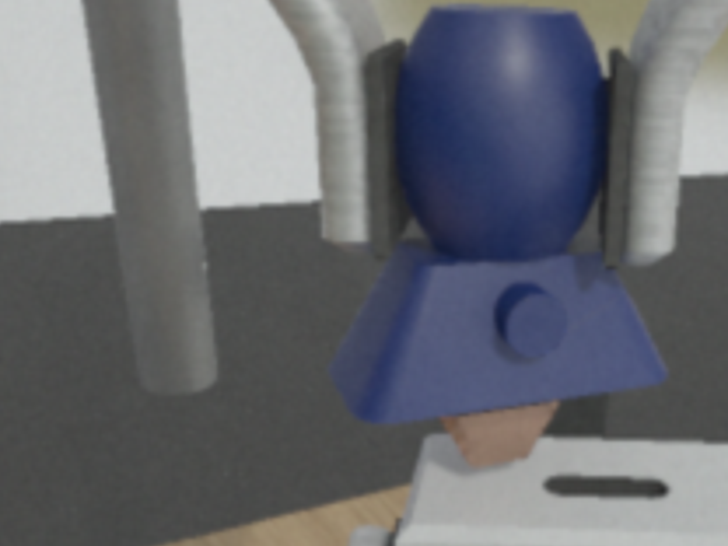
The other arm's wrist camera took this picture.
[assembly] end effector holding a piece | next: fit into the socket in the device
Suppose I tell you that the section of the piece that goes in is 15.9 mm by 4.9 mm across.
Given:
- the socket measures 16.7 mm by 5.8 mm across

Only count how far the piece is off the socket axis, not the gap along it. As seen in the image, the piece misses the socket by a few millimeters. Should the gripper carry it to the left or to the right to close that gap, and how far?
To the right, 14 mm

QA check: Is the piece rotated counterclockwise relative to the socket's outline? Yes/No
Yes

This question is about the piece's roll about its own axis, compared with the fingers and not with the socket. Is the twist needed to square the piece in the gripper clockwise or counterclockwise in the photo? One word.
clockwise

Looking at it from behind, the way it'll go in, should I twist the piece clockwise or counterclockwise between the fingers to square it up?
clockwise

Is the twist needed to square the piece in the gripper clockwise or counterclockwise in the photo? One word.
clockwise
